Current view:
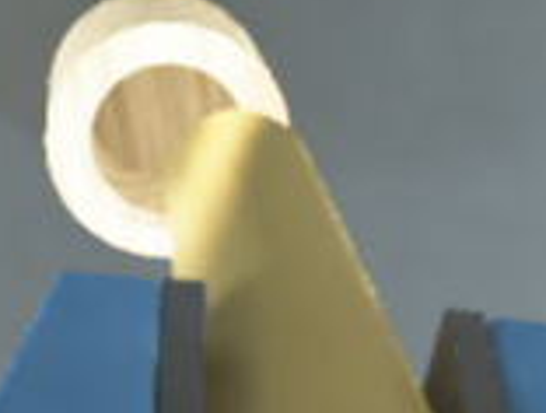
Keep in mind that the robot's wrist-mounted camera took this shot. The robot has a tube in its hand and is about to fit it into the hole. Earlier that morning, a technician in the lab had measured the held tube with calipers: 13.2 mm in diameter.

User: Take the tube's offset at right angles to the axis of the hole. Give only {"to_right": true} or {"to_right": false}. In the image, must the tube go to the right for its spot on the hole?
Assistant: {"to_right": false}
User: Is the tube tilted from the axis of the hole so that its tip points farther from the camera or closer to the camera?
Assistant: farther
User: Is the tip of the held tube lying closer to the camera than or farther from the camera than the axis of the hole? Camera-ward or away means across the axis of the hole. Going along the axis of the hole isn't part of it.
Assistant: farther
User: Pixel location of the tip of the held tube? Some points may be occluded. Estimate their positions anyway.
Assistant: (240, 182)
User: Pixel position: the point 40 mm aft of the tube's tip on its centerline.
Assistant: (286, 349)
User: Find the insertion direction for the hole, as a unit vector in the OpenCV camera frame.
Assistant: [-0.21, -0.35, 0.91]
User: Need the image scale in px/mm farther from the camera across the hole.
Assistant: 10.3
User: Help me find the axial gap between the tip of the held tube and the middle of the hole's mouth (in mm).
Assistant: 10 mm
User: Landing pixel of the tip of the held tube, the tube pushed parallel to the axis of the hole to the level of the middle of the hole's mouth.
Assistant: (229, 152)
